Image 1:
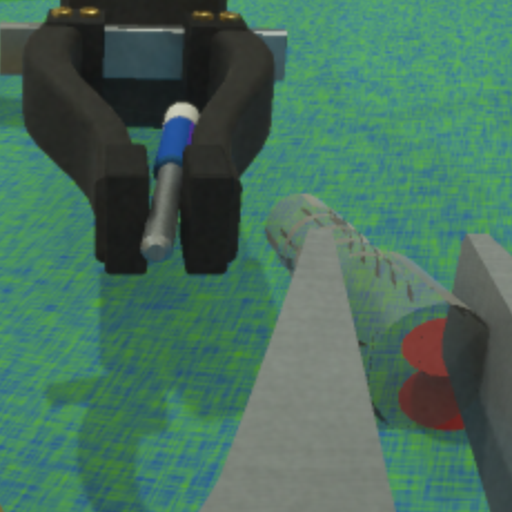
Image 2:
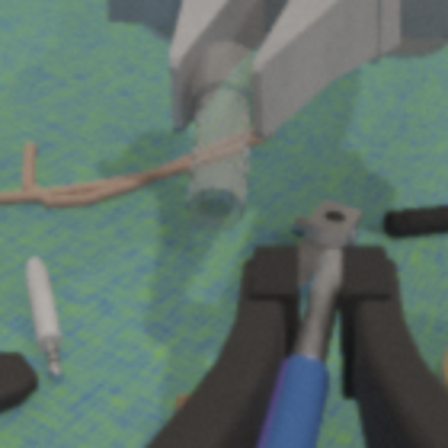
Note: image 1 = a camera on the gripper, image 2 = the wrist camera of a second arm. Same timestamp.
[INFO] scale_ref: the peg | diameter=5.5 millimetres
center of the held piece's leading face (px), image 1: (297,225)
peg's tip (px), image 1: (156,252)
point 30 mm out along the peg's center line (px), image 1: (136,355)
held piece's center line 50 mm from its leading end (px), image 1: (417,354)
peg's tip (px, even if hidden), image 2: (334,258)
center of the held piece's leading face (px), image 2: (215,210)
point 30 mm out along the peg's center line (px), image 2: (353,186)
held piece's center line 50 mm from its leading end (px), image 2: (226,77)
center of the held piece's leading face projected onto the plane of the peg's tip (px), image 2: (213,214)
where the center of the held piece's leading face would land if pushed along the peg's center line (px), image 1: (297,221)

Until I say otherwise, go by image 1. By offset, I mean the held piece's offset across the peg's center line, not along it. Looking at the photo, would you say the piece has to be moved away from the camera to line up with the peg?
Yes

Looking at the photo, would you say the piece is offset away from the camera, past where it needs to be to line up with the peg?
No

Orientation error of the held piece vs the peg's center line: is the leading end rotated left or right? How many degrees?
left, 11°

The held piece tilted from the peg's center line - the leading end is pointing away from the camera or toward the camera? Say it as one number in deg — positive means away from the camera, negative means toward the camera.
10

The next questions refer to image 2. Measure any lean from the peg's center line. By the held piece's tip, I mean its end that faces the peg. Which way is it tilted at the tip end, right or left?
right
